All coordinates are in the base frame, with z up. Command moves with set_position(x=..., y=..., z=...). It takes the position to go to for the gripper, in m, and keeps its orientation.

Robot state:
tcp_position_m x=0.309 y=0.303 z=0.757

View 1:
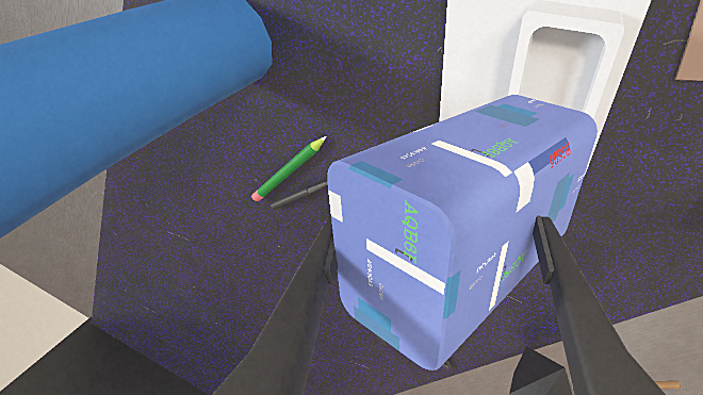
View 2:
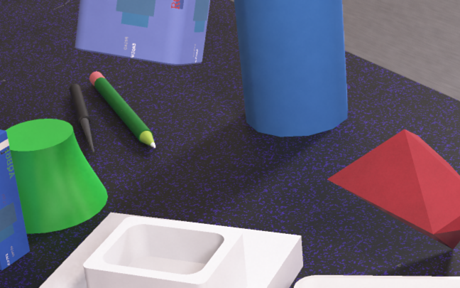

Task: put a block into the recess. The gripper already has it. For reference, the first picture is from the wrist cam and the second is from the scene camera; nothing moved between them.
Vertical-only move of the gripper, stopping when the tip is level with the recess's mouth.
set_position(x=0.309, y=0.303, z=0.661)
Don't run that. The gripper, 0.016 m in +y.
set_position(x=0.309, y=0.319, z=0.757)
